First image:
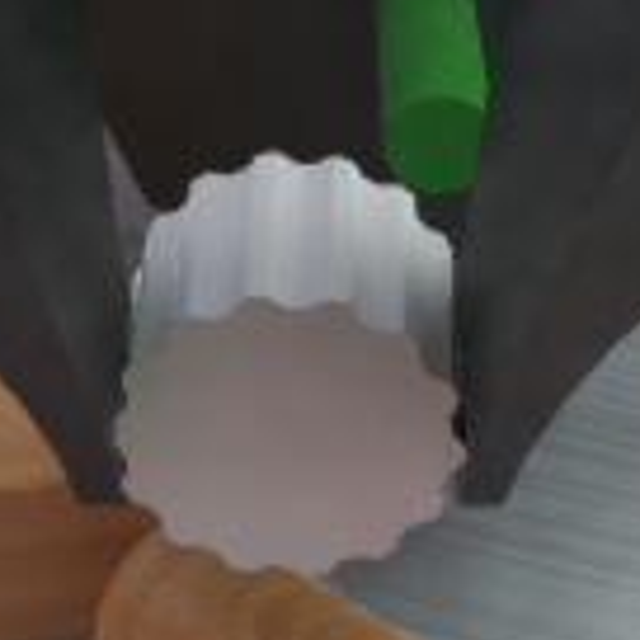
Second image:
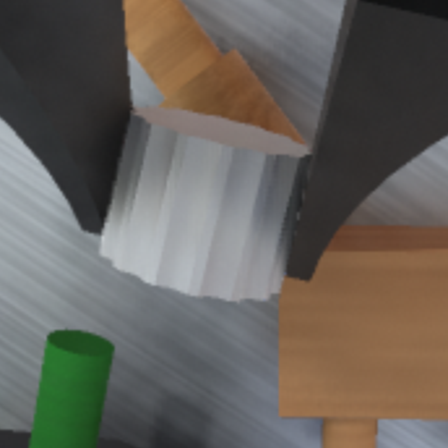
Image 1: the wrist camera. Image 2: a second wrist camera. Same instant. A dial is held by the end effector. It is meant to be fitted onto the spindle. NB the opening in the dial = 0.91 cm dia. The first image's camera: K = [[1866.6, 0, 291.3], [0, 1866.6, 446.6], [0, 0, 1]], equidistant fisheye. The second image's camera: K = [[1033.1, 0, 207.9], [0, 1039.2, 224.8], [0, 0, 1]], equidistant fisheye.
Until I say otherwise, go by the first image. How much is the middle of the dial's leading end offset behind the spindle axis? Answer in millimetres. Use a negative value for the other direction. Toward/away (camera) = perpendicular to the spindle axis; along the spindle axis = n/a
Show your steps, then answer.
The first image: leading end at (296, 292), spindle at (440, 145)
The second image: leading end at (189, 267), spindle at (80, 342)
Let g be the gap along the axis, d the offset away from the first image's camera, and s the offset to the right in the first image
s ≈ -11.6 mm
In the first image it looks 9.7 mm out along the axis: 0.5 g + 0.86 d + 0.07 s = 9.7
In the second image it looks 12.0 mm out along the axis: 0.94 g + 0.34 d + 0.04 s = 12.0
Solving: g = 11.2 mm, d = 5.7 mm
=> 5.7
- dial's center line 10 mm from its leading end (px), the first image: (291, 371)
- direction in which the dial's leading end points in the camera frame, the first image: [0.04, -0.63, 0.78]
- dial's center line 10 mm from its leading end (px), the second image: (207, 193)
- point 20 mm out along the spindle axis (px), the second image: (108, 190)
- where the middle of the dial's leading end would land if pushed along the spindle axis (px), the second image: (173, 347)
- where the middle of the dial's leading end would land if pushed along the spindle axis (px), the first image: (296, 212)
